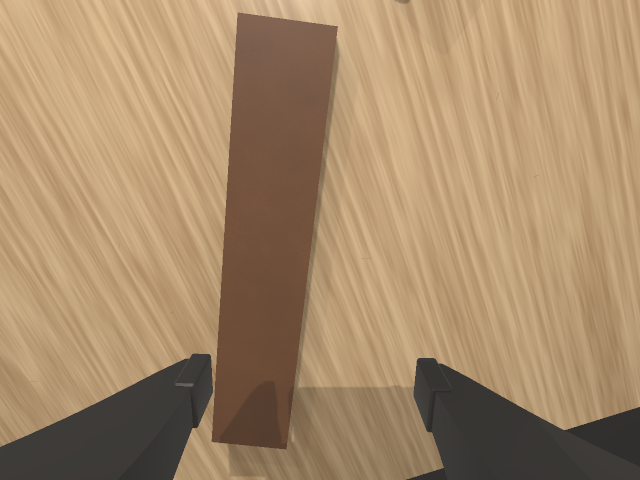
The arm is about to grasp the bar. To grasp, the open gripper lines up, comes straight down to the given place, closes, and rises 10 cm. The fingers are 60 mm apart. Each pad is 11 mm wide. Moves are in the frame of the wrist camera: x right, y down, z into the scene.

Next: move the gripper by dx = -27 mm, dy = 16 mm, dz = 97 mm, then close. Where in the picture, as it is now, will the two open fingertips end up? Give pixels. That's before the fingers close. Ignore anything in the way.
(215, 339) and (322, 341)

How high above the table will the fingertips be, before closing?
8 mm

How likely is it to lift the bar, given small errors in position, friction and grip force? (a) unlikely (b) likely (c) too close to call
b

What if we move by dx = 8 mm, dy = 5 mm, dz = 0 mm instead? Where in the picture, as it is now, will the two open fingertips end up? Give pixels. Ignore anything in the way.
(240, 390) and (442, 394)

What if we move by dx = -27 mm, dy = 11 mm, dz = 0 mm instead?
(121, 412) and (323, 415)
